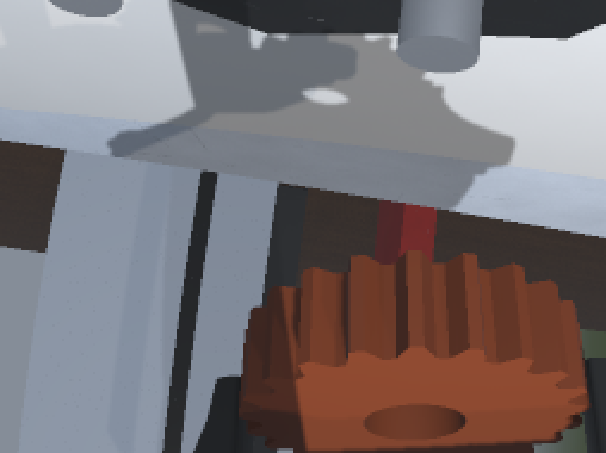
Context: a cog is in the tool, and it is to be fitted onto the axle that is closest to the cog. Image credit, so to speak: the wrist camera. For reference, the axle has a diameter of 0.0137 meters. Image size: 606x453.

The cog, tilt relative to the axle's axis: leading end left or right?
left
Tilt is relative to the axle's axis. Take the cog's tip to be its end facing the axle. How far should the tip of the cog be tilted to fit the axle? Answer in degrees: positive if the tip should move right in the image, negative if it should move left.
+6°
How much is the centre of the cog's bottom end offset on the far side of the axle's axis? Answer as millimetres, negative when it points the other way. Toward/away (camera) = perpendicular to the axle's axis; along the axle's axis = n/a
3.9
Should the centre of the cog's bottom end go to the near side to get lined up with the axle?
yes
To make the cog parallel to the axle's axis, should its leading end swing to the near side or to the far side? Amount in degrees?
20 degrees to the near side
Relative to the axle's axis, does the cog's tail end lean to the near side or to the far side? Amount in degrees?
20 degrees to the near side
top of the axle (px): (437, 54)
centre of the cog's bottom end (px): (412, 340)
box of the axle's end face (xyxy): [396, 35, 478, 72]
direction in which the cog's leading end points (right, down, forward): [-0.03, -0.85, 0.53]
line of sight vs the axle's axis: 63 degrees
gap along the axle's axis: 46.9 mm
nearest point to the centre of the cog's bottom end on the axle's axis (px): (410, 337)
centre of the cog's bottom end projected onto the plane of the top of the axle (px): (438, 65)
